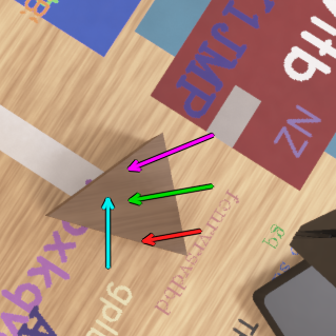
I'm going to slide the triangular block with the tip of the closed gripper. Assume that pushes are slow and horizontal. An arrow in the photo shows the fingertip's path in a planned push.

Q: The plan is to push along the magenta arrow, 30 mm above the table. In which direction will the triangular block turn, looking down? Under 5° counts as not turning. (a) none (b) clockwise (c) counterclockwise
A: c

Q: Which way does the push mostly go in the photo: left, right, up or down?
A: left

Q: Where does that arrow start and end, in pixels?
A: From (212, 135) to (130, 168)
